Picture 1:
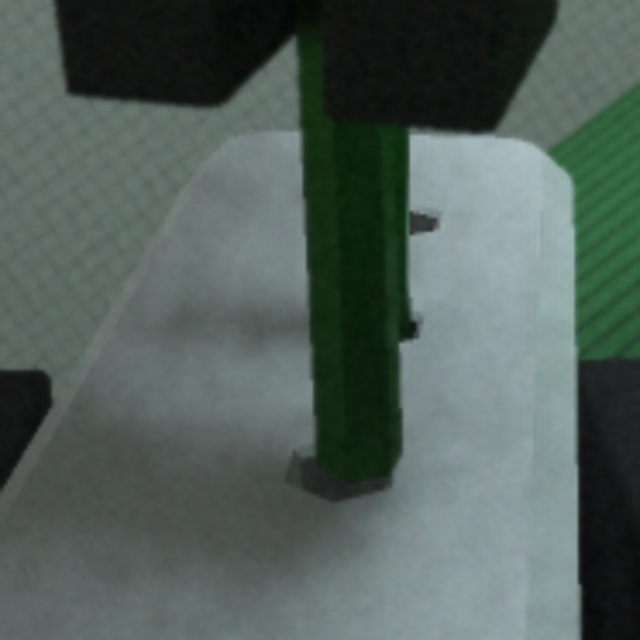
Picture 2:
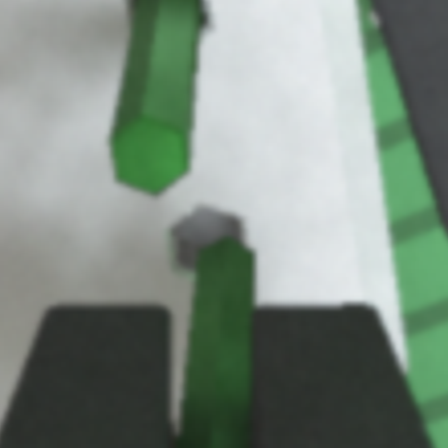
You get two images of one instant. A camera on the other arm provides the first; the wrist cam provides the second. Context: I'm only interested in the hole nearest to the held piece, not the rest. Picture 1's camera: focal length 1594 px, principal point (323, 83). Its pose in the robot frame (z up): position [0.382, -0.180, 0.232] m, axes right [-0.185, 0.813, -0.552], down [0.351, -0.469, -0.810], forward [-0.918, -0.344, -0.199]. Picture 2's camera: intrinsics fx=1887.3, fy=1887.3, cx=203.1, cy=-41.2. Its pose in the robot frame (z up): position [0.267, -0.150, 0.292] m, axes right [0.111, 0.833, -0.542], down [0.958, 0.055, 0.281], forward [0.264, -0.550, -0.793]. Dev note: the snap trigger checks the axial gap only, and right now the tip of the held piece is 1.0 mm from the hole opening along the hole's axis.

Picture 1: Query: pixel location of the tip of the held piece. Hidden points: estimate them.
(360, 463)
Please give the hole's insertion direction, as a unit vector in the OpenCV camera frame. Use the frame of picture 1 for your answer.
[0.02, 0.95, 0.31]
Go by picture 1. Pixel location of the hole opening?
(341, 468)
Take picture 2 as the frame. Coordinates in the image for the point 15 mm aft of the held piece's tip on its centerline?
(219, 364)
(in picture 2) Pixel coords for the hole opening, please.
(208, 244)
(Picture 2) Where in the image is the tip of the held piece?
(227, 265)
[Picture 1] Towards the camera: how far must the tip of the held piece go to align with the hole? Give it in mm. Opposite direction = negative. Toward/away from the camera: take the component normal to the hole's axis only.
-1
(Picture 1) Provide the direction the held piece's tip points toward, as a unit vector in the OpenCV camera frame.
[0.04, 0.96, 0.29]
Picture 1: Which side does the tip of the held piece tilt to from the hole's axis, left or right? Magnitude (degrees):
1° right
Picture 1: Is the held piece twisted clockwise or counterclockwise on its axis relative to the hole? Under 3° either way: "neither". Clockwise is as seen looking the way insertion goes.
Clockwise
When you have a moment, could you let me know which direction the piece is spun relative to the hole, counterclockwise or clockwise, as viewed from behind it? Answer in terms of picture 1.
Clockwise
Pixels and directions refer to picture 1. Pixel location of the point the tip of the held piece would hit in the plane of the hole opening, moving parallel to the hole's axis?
(360, 482)
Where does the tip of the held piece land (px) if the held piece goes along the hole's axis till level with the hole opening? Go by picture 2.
(227, 259)
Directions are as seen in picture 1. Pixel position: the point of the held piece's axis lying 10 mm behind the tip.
(352, 270)
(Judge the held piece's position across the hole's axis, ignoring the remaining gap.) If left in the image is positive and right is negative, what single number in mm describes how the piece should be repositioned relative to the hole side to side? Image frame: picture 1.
+1 mm
